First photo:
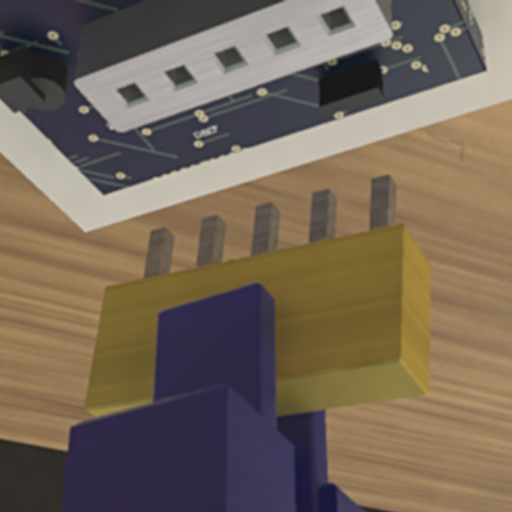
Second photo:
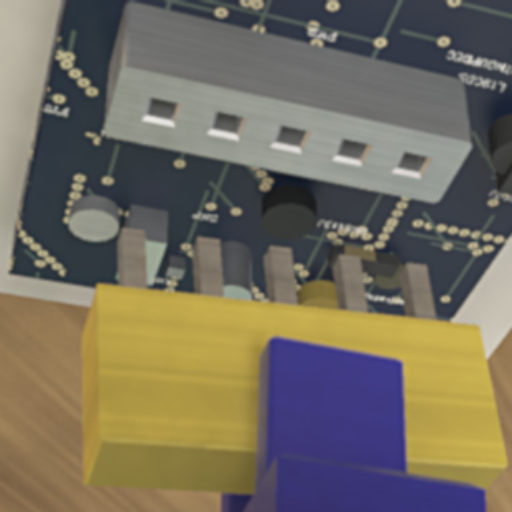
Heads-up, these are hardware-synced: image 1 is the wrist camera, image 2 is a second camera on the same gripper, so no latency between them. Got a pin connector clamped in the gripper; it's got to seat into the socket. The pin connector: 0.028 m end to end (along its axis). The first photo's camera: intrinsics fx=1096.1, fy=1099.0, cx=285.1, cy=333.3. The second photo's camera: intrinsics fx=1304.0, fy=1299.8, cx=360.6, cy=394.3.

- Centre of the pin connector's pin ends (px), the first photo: (268, 208)
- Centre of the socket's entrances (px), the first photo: (229, 59)
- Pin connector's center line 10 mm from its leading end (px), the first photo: (261, 274)
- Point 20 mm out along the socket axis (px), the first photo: (223, 173)
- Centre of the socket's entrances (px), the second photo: (290, 139)
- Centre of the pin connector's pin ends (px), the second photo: (277, 254)
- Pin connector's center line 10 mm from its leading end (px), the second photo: (285, 329)
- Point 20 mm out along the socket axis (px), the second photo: (293, 268)
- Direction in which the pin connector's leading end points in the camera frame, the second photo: [-0.12, -0.85, 0.52]
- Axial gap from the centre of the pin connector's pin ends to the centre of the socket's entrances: 22.9 mm
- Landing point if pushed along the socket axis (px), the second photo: (275, 101)
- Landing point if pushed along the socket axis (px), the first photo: (270, 78)
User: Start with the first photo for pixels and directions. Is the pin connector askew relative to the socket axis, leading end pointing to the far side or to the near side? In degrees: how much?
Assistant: 3 degrees to the near side
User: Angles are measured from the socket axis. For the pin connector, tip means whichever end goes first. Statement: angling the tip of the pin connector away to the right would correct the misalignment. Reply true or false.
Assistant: false
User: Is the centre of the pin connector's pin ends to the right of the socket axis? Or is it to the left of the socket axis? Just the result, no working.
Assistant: Right
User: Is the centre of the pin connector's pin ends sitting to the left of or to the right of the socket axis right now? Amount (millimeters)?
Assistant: 5.9 mm right
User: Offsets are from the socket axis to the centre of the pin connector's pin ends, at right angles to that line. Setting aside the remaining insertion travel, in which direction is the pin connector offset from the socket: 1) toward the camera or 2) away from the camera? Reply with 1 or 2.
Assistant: 2
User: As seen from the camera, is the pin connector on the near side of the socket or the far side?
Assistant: far
